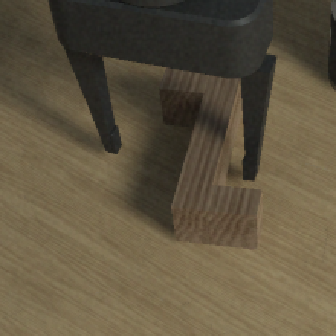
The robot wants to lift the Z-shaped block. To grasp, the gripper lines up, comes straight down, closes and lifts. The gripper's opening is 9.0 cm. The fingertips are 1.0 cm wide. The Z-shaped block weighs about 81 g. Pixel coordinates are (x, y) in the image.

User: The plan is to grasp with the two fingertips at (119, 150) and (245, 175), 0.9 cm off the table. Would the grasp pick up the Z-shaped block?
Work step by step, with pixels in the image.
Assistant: Way in: clear.
The fingers overlap it by 2.4 cm from their tips.
Width at the pads: 2.1 cm
Once gripped, the pads press on it head-on.
Weight: about 81 g
Center of mass: (209, 154), 0.5 cm horizontally from the middle of where it's gripped
The pads can hold that.
Answer: Yes.
